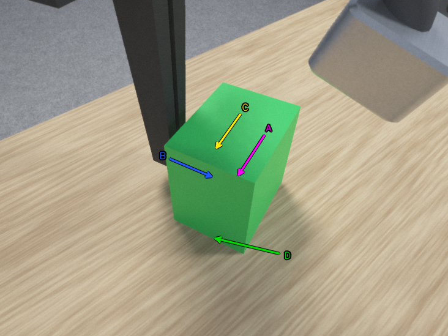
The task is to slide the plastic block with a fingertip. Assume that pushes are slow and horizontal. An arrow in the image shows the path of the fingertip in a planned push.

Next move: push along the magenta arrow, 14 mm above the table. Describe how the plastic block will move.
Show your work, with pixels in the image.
The push goes from (264, 135) to (238, 174).
In the image, it goes mostly down.
The center of mass is at (233, 166). Projected to the push's height, it's at (231, 186).
The push's line passes through the center of mass.
Pushing down, through the center of mass, slides it with almost no turn.
Answer: It slides along with almost no turn.
